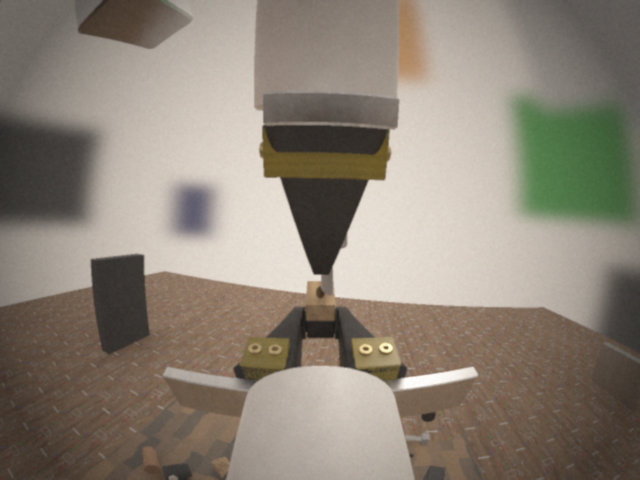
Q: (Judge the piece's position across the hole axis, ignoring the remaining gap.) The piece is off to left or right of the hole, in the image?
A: Right

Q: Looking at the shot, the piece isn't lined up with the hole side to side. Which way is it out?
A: Right

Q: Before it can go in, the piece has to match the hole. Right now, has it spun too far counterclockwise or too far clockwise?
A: counterclockwise

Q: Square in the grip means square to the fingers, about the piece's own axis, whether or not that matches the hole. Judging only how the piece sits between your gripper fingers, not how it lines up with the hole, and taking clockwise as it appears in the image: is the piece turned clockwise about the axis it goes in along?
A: No

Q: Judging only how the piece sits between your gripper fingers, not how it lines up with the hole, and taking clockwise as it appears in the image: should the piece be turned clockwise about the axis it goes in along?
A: Yes

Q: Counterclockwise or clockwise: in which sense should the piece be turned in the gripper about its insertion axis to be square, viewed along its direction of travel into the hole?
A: Clockwise
